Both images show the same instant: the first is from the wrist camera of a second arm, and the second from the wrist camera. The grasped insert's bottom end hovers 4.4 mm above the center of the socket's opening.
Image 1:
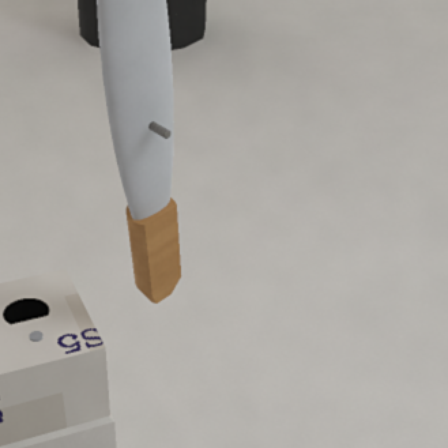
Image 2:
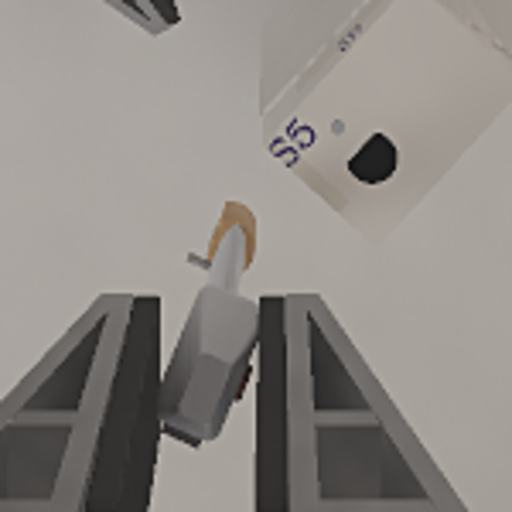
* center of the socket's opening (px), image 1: (26, 312)
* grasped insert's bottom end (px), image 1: (159, 295)
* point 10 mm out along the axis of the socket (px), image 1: (17, 257)
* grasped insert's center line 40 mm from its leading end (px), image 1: (133, 25)
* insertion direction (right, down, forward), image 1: [0.02, 0.77, 0.64]
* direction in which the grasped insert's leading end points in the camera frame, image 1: [0.08, 0.68, 0.73]
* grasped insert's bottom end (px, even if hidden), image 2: (232, 223)
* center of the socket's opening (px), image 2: (372, 158)
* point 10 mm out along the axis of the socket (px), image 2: (377, 181)
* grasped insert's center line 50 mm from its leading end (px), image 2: (215, 322)
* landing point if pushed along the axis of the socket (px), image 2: (232, 211)
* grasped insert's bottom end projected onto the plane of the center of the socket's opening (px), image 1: (159, 319)
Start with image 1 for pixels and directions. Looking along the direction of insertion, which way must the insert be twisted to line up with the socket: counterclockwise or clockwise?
clockwise
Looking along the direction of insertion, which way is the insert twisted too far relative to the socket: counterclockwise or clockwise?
counterclockwise
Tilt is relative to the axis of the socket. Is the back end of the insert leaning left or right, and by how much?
Left, 4.4°
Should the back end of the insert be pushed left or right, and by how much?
Right, 4.4°
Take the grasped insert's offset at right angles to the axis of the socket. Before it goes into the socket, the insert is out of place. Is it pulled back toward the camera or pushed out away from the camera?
Pulled back
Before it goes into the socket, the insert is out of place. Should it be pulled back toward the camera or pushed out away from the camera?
Pushed out
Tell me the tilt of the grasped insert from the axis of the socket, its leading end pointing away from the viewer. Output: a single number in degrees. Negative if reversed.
7.1
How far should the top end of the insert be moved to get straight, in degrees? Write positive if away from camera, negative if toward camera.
+7.1°
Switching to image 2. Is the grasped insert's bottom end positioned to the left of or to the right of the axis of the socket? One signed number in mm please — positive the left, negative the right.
19.3
